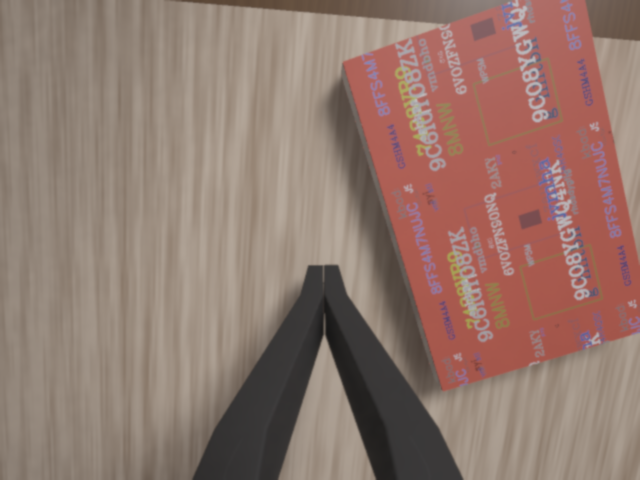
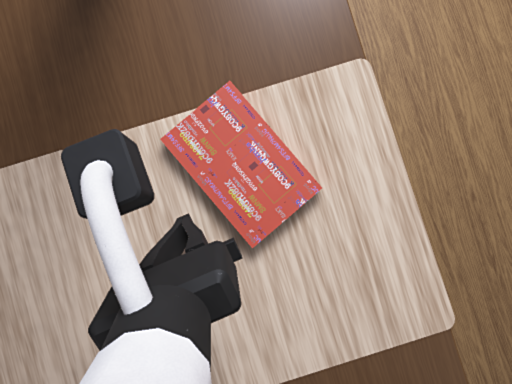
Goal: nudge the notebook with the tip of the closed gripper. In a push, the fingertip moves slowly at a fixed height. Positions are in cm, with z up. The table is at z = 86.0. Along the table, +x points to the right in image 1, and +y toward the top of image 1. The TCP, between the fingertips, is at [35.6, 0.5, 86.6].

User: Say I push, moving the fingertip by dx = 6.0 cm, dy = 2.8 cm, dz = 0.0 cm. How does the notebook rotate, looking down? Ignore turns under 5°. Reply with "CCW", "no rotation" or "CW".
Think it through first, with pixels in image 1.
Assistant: The push goes from [323, 284] to [471, 217].
In image 1, it goes mostly right.
The center of mass is at [497, 201].
The push's line passes through the center of mass.
Pushing right, through the center of mass, slides it with almost no turn.
Answer: no rotation
